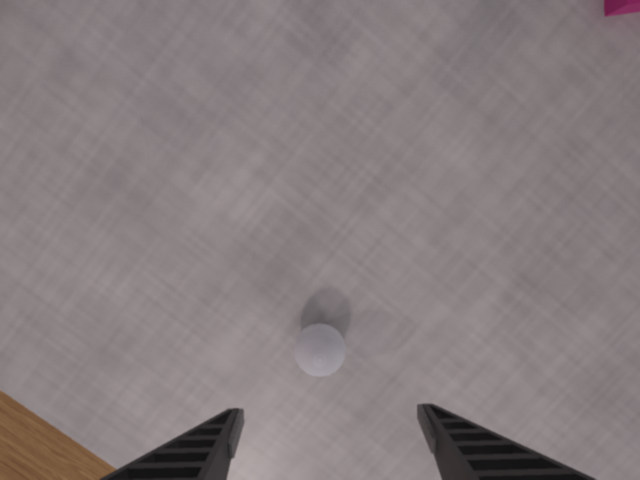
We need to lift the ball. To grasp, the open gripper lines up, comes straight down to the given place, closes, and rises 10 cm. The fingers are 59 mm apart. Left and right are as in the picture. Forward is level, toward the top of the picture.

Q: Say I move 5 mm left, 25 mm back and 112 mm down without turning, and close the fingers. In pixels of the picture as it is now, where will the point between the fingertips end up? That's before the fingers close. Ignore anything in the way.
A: (316, 348)

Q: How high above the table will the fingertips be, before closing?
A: 18 mm

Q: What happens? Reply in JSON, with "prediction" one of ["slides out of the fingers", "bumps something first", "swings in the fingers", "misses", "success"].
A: {"prediction": "success"}
